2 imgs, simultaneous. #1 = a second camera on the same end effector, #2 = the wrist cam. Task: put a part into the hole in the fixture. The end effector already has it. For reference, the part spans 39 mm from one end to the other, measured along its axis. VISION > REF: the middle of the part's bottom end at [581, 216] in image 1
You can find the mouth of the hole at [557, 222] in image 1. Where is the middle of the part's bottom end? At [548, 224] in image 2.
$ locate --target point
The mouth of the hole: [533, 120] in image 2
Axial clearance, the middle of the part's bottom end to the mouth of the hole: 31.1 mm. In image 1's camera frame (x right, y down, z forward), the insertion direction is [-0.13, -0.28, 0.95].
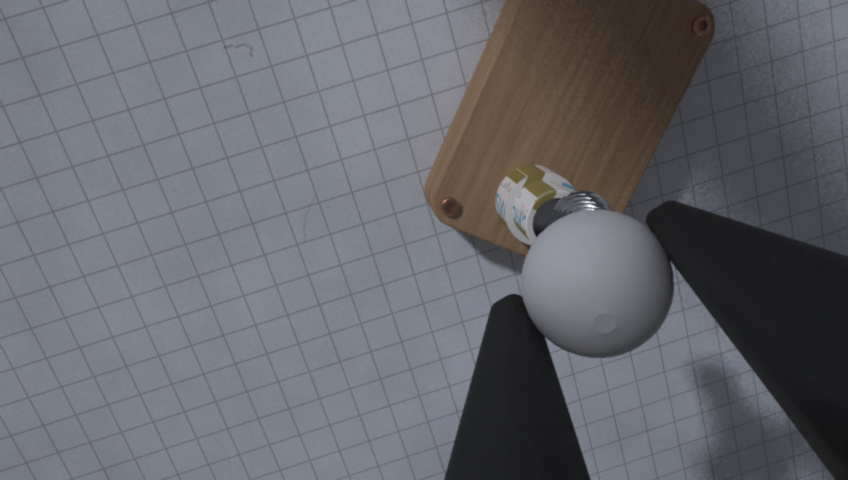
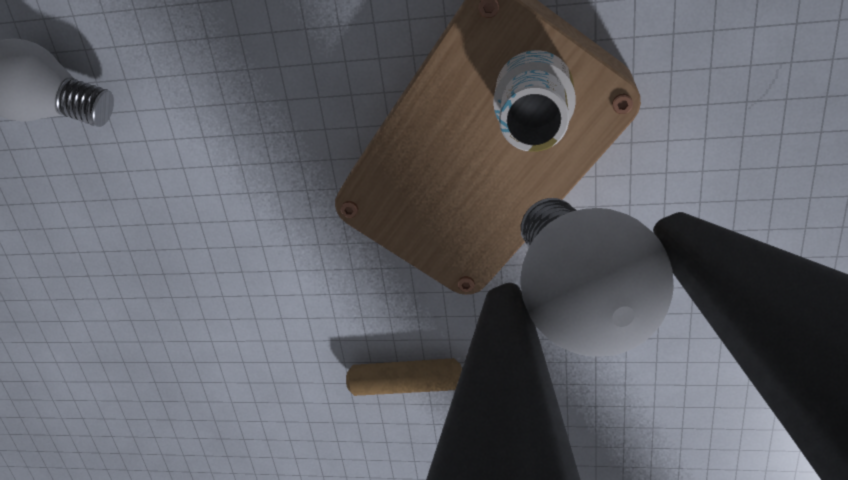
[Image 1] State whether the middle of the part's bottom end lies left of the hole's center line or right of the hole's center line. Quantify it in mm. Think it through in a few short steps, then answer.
Leading end at [581, 216], hole at [557, 222]
Gap along the axis ≈ 31.1 mm
Pushed straight in, it lands at [536, 184]
Its miss has a component of 22.5 px left
Scale that way ≈ 3.98 px/mm
Offset = 22.5 / 3.98 = 5.7 mm
So: left, 5.7 mm
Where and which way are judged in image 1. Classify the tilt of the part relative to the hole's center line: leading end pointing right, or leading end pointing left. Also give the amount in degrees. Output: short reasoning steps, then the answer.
Leading end at [581, 216]
30 mm back along its center line: [598, 294]
If it were straight, that would be at [646, 264]
The difference has a component of 42.9 px left
At about 6.05 px/mm, that's 42.9 / 6.05 = 7.1 mm
Its rear end leans asin(7.1 / 30) = 14° that way, so its leading end points right
So: right, 14°
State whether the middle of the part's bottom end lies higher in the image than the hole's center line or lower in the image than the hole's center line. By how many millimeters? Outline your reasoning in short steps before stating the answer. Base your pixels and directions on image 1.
Leading end at [581, 216], hole at [557, 222]
Gap along the axis ≈ 31.1 mm
Pushed straight in, it lands at [536, 184]
Its miss has a component of 39.1 px up in the image
Scale that way ≈ 4.0 px/mm
Offset = 39.1 / 4.0 = 9.8 mm
So: higher, 9.8 mm
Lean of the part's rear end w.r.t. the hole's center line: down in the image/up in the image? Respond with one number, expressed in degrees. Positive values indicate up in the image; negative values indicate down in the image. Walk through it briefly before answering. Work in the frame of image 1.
Leading end at [581, 216]
30 mm back along its center line: [598, 294]
If it were straight, that would be at [646, 264]
The difference has a component of 30.7 px down in the image
At about 5.97 px/mm, that's 30.7 / 5.97 = 5.1 mm
Its rear end leans asin(5.1 / 30) = 10° that way, so its leading end points up in the image
So: -10
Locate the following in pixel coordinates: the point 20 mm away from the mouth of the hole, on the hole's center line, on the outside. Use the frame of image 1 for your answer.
[585, 246]
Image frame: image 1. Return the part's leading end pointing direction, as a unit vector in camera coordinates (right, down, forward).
[0.11, -0.44, 0.89]
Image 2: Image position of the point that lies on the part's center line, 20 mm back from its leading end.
[581, 265]
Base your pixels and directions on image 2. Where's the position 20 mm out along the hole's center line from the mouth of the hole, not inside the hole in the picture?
[533, 153]
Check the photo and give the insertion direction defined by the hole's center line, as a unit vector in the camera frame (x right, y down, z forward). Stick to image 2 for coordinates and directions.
[0.14, -0.49, 0.86]
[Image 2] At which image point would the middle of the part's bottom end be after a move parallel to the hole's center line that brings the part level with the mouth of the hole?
[547, 163]
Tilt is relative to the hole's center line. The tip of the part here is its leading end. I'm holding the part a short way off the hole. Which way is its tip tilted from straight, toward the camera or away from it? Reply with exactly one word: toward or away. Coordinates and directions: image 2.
away
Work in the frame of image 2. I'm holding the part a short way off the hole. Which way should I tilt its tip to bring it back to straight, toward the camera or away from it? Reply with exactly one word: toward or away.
toward
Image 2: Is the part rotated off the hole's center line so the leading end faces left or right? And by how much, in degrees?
left, 16°
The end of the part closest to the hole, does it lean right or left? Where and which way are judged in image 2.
It leans left.
